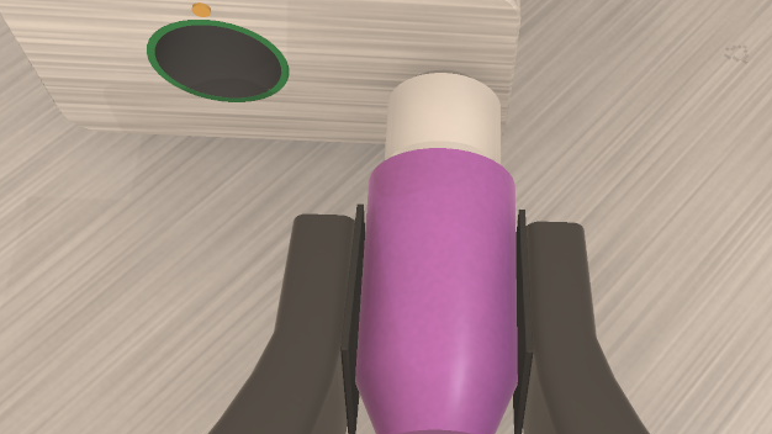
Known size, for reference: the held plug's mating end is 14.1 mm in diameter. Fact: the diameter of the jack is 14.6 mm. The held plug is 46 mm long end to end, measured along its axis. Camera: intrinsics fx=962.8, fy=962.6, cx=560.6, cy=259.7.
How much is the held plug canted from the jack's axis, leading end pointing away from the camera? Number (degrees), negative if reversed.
2
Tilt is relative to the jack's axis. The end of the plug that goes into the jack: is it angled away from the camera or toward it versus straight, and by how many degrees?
Away from the camera, 2°
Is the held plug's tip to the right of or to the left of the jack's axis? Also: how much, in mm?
27.4 mm right
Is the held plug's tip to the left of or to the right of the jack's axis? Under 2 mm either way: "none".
Right
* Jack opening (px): (219, 63)
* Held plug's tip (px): (445, 94)
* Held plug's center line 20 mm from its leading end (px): (441, 232)
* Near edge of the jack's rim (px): (215, 25)
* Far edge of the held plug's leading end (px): (439, 116)
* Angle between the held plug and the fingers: 16°
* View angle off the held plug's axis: 53°
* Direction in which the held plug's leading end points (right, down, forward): [-0.03, -0.89, 0.46]
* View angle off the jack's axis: 55°
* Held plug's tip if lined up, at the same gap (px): (218, 69)
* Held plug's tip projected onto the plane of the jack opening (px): (445, 88)
